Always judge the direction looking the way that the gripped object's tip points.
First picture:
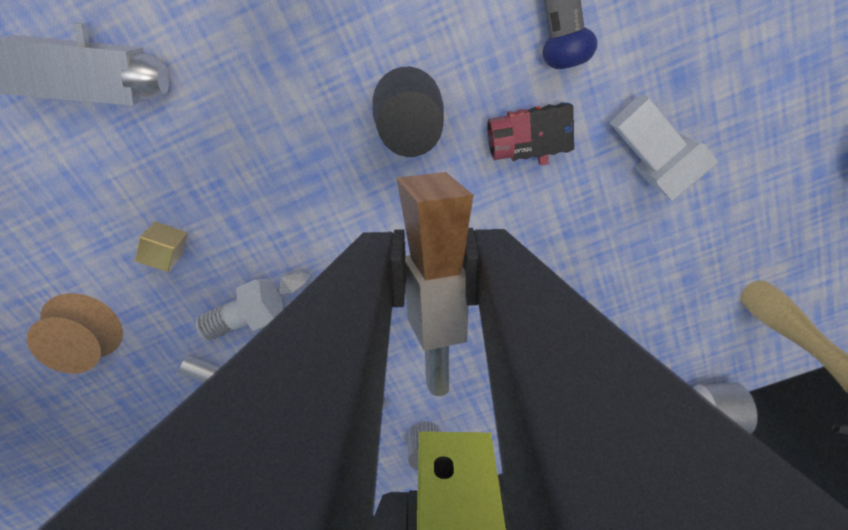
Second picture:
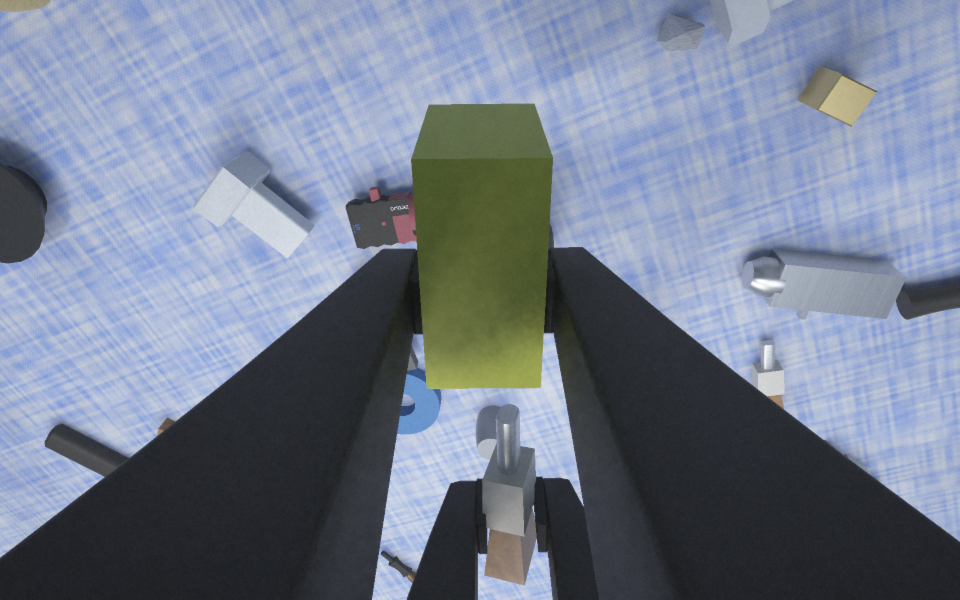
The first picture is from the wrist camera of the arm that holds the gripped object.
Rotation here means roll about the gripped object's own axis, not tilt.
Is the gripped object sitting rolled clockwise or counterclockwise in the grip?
Counterclockwise
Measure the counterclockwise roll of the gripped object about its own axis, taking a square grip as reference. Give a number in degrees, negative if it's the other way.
17
